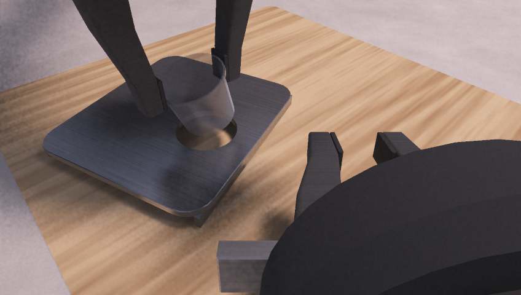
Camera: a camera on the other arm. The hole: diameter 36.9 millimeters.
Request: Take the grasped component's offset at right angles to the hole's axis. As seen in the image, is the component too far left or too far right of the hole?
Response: Too far right

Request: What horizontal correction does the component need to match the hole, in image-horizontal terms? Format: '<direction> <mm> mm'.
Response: left 2.5 mm

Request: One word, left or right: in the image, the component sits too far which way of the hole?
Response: right

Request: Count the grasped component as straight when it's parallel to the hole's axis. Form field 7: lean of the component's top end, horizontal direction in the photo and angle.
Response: Left, 14.7°

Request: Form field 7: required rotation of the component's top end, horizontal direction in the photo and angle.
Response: Right, 14.7°

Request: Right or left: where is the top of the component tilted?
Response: left

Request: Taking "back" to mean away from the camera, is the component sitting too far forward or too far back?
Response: too far back

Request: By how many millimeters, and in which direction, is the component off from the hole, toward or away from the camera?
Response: 3.6 mm away from the camera

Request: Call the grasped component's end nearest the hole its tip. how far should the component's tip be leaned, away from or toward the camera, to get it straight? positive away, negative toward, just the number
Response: -8.5°
